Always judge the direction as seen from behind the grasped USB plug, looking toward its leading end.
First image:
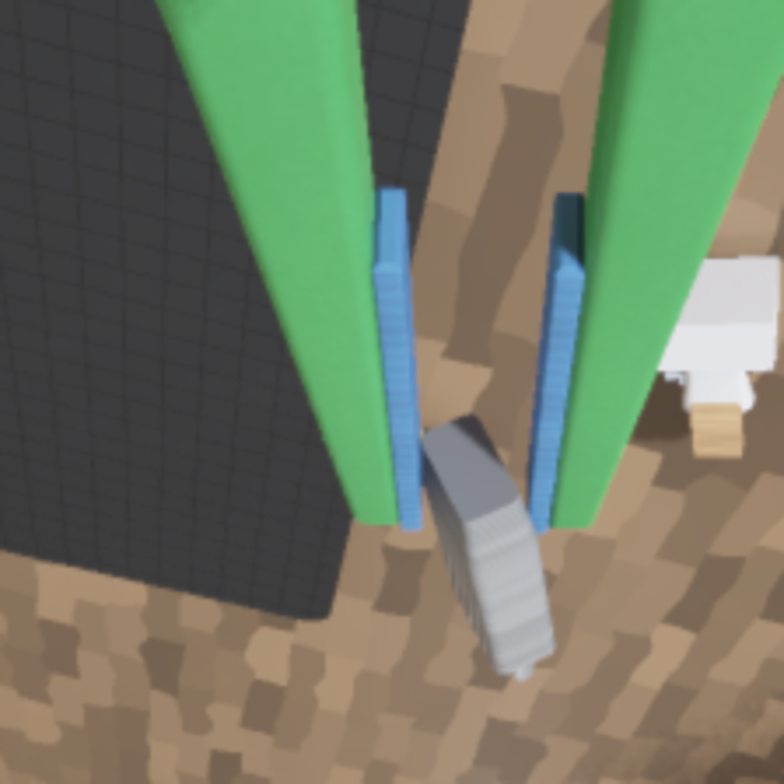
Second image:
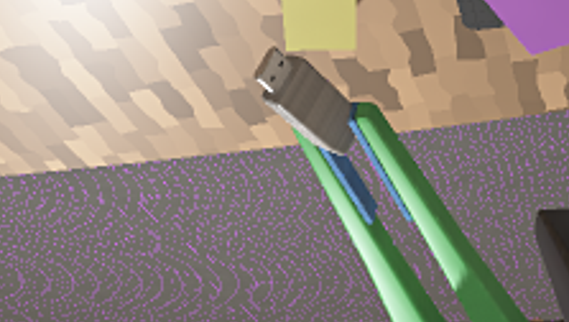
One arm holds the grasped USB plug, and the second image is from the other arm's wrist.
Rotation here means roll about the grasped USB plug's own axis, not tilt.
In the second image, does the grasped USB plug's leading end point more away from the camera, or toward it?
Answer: toward
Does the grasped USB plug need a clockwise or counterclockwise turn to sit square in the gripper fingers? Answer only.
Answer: clockwise
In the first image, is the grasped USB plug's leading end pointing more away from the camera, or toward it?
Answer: away
